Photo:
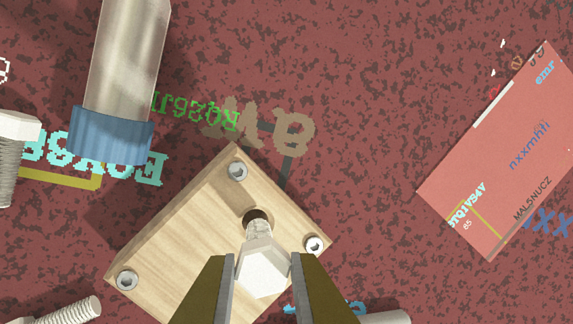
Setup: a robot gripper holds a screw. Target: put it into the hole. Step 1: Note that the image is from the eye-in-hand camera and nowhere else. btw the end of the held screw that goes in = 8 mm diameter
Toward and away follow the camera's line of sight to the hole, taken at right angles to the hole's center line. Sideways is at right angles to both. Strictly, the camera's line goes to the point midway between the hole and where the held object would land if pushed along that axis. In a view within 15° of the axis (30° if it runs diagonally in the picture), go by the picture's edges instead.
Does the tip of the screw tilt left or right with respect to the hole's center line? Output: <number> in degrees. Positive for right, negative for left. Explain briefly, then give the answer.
Tip at (258, 229)
30 mm back along its center line: (263, 272)
If it were straight, that would be at (276, 271)
The difference has a component of 12.5 px left
At about 4.23 px/mm, that's 12.5 / 4.23 = 3.0 mm
Its tail end leans asin(3.0 / 30) = 6° that way, so its tip points right
Final answer: 6
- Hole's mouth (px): (256, 223)
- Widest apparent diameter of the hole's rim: 27 px
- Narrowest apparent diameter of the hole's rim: 25 px
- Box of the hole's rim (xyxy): [242, 210, 269, 236]
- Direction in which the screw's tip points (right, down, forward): [-0.10, -0.18, 0.98]
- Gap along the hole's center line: 6.3 mm
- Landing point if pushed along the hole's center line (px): (255, 223)
